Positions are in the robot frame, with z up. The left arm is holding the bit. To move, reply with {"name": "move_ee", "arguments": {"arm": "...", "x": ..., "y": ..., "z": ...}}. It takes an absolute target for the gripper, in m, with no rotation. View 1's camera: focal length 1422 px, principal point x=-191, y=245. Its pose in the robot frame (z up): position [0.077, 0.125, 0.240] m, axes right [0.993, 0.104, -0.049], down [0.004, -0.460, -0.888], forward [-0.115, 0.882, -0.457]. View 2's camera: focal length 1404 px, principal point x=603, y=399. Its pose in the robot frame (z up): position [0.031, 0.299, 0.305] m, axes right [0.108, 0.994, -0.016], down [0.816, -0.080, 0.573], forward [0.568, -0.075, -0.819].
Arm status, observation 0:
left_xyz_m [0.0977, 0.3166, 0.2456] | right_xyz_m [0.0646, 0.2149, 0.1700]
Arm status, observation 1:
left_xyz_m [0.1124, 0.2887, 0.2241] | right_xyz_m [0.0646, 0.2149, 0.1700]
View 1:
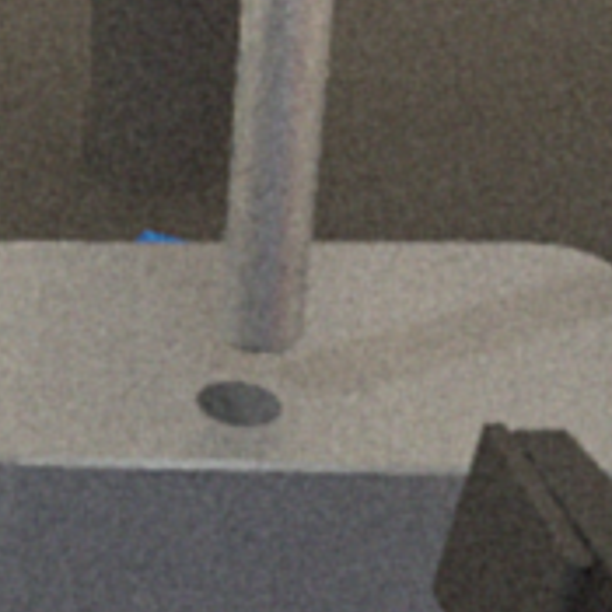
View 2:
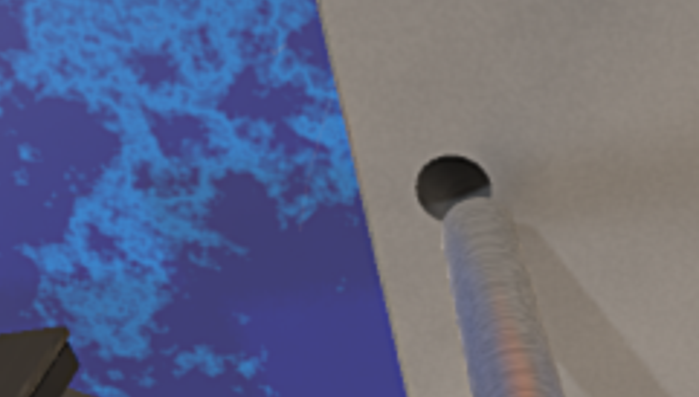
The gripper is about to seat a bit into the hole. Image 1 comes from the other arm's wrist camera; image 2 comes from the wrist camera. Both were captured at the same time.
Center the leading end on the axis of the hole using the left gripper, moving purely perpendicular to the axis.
{"name": "move_ee", "arguments": {"arm": "left", "x": 0.1100, "y": 0.2855, "z": 0.2241}}
